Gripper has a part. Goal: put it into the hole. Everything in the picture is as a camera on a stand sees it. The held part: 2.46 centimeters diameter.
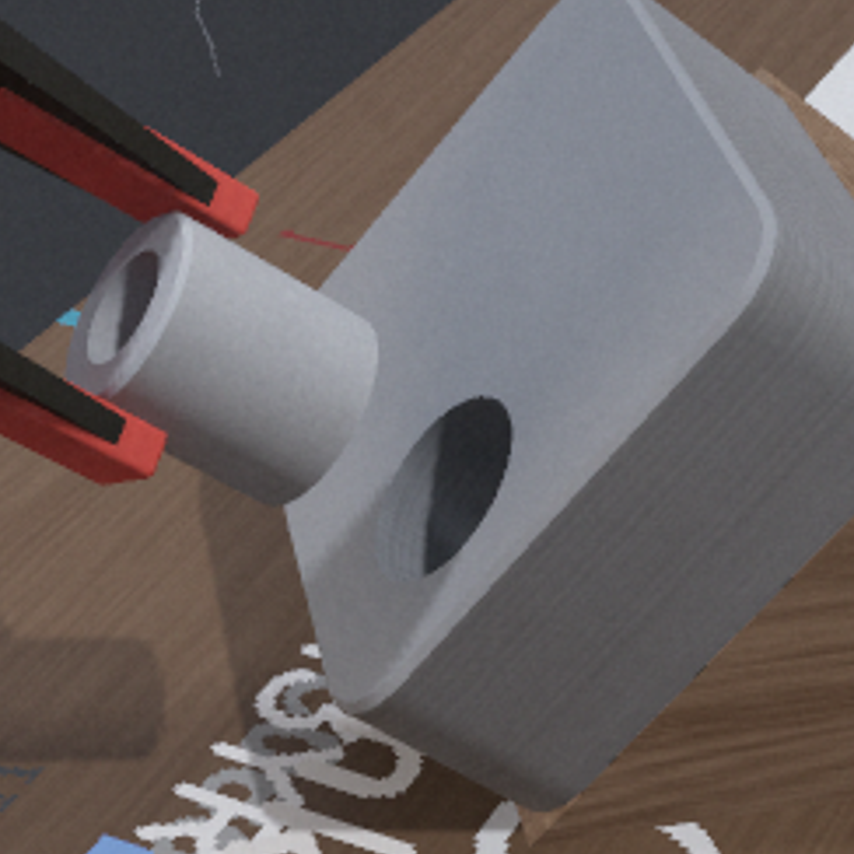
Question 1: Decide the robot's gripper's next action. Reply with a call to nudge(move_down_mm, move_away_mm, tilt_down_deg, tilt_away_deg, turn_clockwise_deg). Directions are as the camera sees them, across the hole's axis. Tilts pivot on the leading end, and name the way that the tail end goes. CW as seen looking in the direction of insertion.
nudge(-0.1, 0.2, -2, 1, 0)

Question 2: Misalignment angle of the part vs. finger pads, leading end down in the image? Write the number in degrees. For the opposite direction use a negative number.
0.0

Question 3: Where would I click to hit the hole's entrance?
(442, 488)

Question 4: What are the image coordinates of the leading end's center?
(312, 411)

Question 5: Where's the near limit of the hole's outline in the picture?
(486, 515)

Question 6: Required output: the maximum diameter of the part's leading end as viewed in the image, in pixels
210 px

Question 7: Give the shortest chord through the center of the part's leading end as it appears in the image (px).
90 px

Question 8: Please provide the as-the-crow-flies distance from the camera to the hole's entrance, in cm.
30.1 cm

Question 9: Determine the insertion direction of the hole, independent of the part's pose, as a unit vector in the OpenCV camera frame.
[0.76, 0.44, 0.48]

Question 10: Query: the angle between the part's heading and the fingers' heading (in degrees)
0.0 deg

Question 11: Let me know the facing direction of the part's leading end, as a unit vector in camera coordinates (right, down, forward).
[0.78, 0.40, 0.49]

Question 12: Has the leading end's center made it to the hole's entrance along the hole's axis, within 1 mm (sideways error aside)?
No

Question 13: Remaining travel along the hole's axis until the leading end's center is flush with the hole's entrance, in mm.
20.1 mm

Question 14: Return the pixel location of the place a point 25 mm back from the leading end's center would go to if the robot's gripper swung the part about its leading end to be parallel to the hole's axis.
(137, 306)

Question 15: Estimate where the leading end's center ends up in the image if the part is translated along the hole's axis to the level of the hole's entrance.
(442, 489)

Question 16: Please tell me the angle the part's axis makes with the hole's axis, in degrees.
2.0 deg
